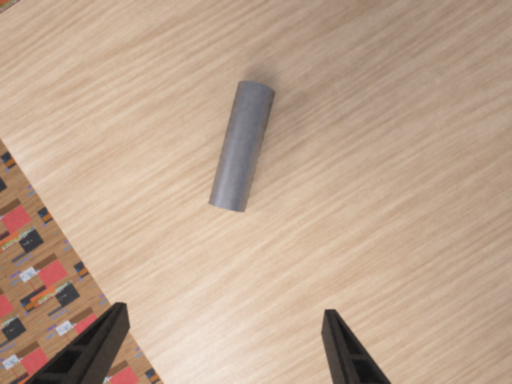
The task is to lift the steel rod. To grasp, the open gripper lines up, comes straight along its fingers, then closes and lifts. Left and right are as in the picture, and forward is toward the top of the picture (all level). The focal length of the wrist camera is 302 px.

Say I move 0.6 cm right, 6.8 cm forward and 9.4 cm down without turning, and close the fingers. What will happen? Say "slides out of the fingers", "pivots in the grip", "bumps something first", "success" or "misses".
slides out of the fingers

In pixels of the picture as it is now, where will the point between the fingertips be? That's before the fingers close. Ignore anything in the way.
[245, 165]

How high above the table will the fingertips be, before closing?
2.5 cm

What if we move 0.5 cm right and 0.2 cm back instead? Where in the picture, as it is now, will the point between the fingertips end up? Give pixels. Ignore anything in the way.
[237, 322]
